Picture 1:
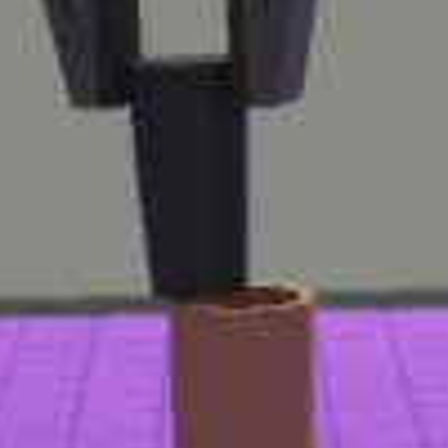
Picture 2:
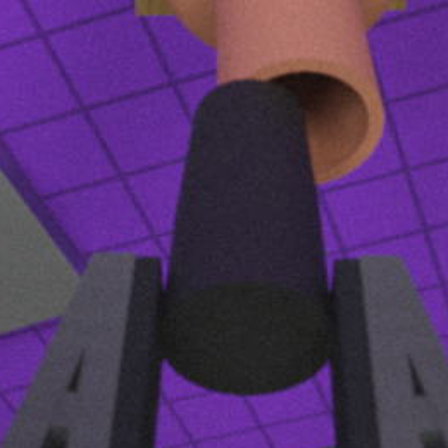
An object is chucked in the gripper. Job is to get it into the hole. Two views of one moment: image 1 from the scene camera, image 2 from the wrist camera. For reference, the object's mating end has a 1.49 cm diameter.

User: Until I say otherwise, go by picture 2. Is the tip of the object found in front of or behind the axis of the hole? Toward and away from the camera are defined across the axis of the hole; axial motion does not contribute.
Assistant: in front
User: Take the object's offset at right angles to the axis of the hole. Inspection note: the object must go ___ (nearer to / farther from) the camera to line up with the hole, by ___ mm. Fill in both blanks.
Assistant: Farther from, 1.4 mm
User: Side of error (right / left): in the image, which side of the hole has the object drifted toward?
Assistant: Left
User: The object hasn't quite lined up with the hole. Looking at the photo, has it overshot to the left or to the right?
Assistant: It has overshot to the left.
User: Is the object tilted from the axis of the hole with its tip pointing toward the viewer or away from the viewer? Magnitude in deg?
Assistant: 0°
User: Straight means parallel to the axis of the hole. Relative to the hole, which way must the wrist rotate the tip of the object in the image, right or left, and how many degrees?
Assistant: Left, 2 degrees
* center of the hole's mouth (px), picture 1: [241, 296]
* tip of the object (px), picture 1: [200, 291]
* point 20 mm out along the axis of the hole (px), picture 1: [238, 146]
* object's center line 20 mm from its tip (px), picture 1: [191, 141]
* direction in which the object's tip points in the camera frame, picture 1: [0.05, 0.99, 0.16]
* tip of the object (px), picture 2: [249, 123]
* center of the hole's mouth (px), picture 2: [301, 125]
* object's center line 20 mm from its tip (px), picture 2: [247, 252]
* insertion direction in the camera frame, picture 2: [-0.04, -0.58, 0.81]
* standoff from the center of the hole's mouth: 0.4 mm
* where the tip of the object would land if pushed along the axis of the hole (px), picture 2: [249, 121]
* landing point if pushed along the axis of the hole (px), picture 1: [200, 294]
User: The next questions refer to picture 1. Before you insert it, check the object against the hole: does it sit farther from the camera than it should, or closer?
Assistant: Farther
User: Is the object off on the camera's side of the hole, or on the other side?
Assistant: the other side
